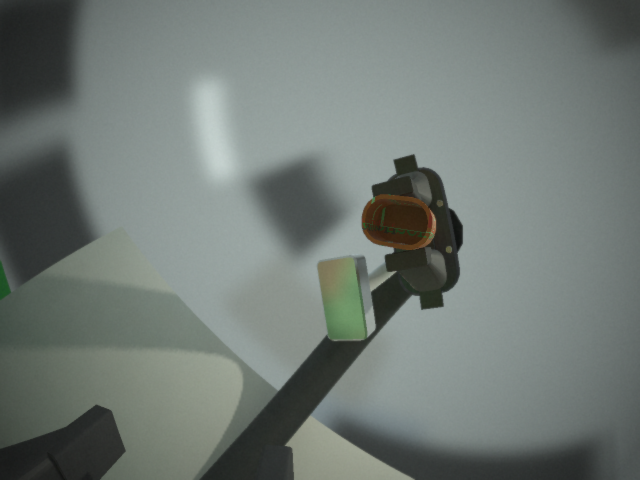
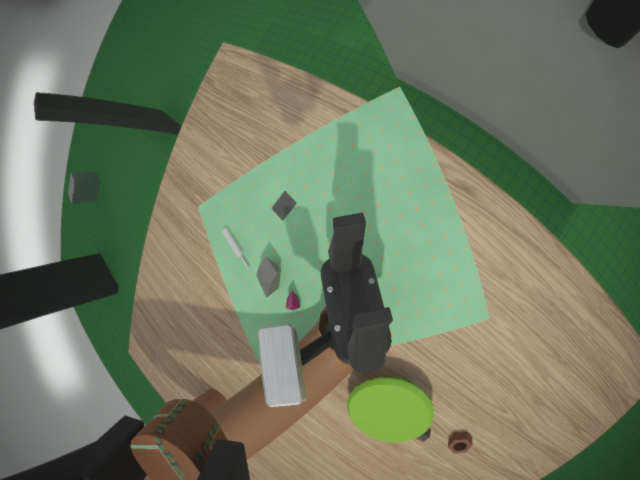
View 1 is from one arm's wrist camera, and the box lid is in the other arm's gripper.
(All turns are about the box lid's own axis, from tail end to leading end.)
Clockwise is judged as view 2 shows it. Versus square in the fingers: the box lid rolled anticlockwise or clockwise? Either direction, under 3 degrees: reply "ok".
Anticlockwise

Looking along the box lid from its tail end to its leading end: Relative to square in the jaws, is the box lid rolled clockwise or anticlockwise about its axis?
Anticlockwise

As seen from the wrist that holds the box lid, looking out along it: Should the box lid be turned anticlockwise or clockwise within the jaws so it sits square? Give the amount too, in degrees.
20 degrees clockwise
